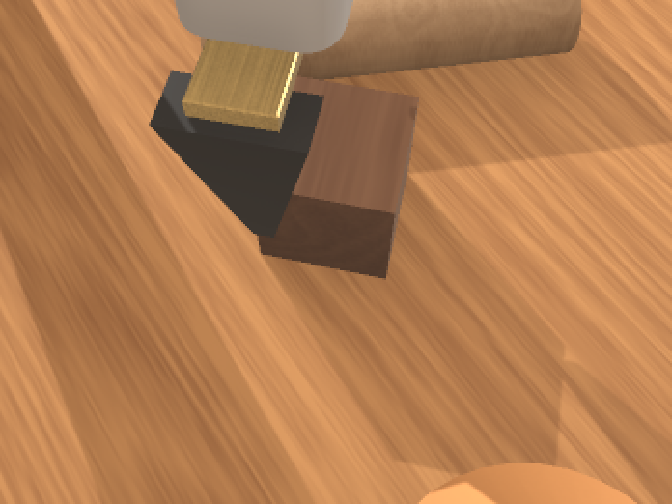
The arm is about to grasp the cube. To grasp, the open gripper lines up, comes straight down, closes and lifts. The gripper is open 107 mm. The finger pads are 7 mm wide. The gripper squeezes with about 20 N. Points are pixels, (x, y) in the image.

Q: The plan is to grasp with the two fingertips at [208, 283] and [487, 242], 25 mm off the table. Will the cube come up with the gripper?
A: No
